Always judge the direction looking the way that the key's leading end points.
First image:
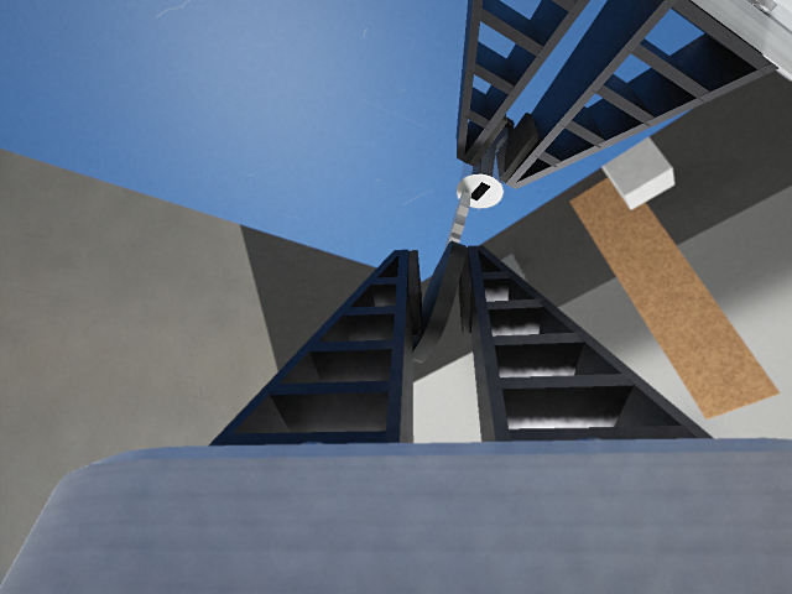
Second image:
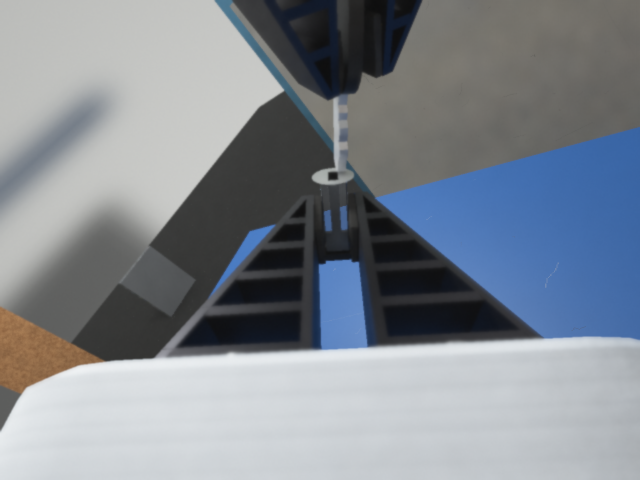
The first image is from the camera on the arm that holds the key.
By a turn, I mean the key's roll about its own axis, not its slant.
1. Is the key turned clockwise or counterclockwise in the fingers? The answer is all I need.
Clockwise
